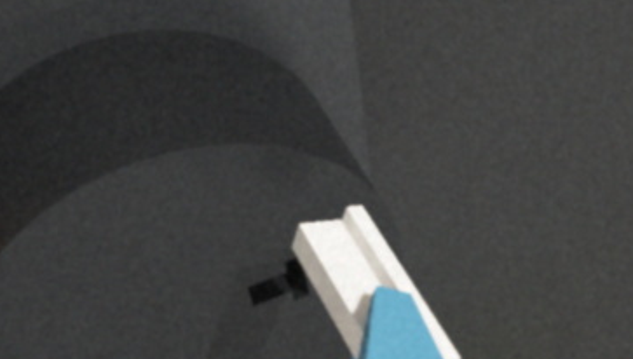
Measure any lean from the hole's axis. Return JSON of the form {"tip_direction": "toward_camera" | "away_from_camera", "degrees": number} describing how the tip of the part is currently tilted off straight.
{"tip_direction": "toward_camera", "degrees": 5.2}
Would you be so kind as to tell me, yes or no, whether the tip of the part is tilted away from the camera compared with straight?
No
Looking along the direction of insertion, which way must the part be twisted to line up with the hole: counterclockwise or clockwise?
counterclockwise
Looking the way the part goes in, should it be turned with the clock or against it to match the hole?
Against it
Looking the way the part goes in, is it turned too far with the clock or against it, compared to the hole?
With it
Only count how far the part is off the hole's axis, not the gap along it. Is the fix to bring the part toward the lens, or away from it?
Away from the lens, 20.4 mm.
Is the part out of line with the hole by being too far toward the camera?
Yes
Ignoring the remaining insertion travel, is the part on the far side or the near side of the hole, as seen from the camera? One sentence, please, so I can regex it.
It is on the near side.
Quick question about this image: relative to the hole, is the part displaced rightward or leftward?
It's displaced rightward.
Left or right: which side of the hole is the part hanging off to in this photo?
right
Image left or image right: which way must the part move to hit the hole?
Image left
